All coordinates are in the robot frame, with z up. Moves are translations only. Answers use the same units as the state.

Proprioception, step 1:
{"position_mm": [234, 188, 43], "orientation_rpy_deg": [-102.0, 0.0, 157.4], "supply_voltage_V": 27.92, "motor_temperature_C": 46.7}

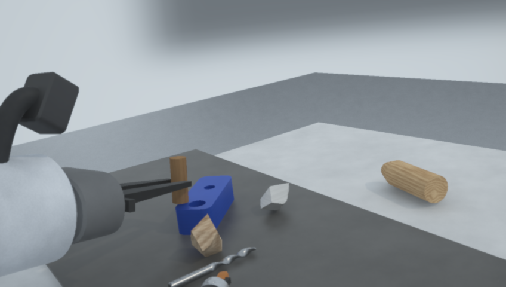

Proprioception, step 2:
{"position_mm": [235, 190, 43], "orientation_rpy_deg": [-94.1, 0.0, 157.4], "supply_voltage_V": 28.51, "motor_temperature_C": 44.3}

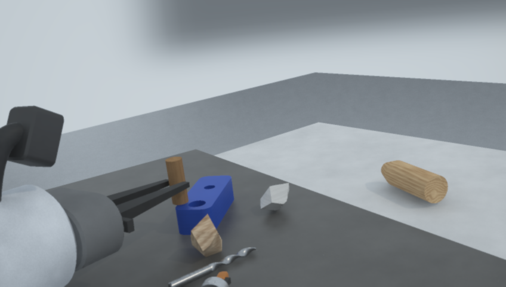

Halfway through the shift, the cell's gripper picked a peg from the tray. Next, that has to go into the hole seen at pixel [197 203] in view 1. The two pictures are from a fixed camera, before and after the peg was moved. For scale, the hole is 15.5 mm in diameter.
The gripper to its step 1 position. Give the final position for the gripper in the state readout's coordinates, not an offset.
[234, 188, 43]
